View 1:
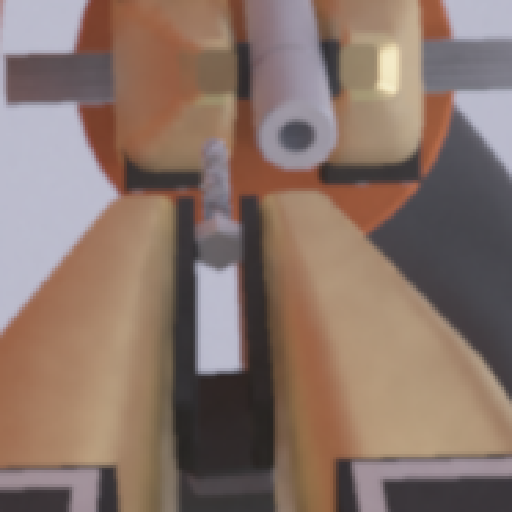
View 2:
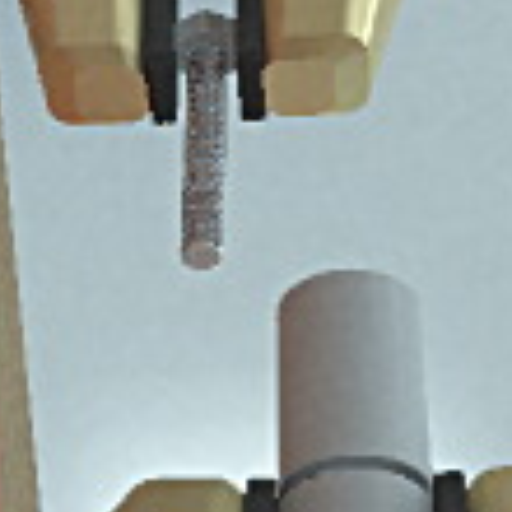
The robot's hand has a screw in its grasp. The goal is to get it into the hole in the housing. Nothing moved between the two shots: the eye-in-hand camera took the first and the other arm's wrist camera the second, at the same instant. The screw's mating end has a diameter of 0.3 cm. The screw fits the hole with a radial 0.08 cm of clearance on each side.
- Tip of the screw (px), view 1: (213, 149)
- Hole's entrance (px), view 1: (296, 136)
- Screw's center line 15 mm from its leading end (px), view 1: (217, 215)
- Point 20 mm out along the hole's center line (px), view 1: (309, 227)
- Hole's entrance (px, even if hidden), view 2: (348, 309)
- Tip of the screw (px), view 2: (201, 257)
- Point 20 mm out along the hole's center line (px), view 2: (340, 84)
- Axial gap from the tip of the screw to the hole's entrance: 6.6 mm
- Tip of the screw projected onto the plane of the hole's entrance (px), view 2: (200, 335)
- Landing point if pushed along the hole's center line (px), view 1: (212, 122)

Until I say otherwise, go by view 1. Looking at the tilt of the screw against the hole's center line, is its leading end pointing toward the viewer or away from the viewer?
Away

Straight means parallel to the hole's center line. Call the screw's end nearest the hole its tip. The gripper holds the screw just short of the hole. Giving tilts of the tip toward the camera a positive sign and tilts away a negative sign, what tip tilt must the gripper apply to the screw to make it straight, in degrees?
+2°

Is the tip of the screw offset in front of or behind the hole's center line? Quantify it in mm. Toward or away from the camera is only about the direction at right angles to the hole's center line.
2.9 mm in front

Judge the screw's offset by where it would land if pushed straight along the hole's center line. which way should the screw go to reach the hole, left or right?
right

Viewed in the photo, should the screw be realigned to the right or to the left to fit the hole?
Right
